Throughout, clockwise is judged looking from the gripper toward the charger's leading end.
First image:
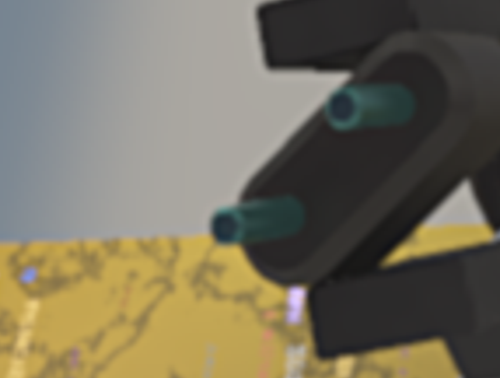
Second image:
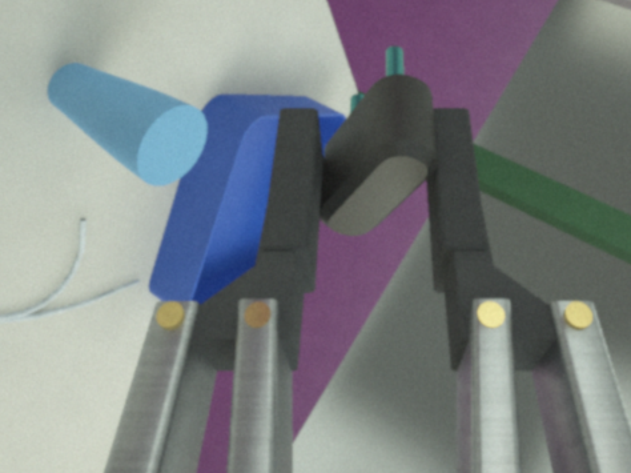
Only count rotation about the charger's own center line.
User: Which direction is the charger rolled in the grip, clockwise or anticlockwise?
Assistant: clockwise
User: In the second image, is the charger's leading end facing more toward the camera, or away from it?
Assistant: away
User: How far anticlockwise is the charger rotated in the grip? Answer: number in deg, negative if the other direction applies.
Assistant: -30.2
